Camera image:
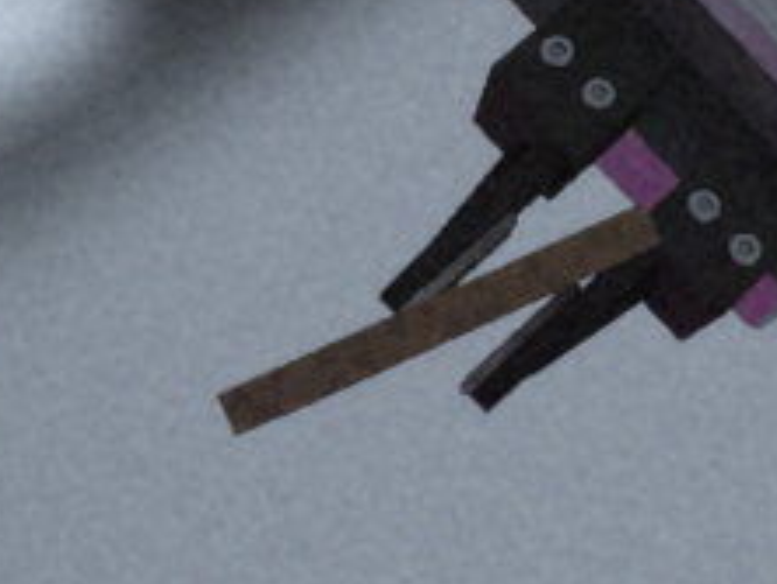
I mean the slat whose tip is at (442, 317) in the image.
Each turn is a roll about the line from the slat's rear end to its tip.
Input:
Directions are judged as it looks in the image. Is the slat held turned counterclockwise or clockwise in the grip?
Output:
clockwise

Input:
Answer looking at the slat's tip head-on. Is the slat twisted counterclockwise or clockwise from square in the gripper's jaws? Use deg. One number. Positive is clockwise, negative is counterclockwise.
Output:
18.4

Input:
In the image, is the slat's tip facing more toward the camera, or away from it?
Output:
toward

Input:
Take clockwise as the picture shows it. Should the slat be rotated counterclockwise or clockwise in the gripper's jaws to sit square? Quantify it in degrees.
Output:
18.4° counterclockwise

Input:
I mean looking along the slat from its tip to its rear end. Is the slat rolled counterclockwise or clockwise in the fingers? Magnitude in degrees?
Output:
18.4° clockwise
